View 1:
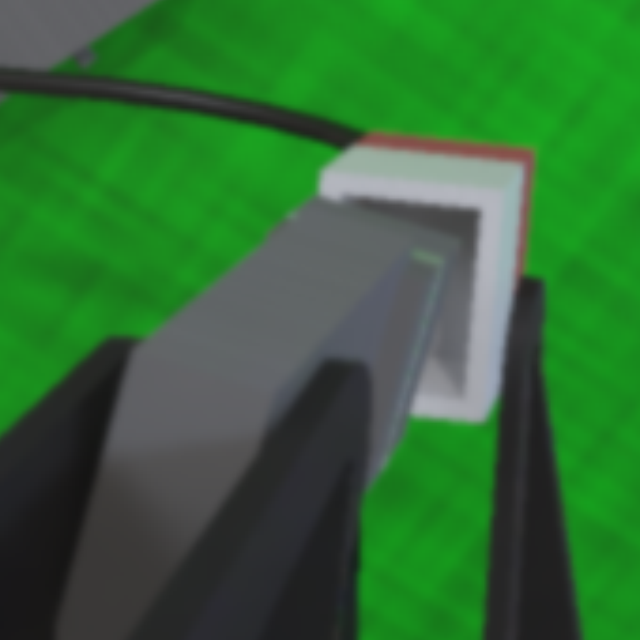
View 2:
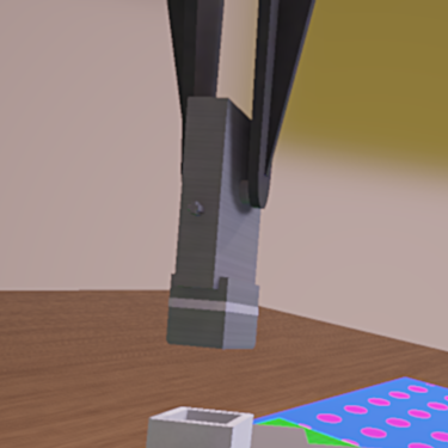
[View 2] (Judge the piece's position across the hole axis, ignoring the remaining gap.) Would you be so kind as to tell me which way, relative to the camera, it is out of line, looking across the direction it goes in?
Away from the camera
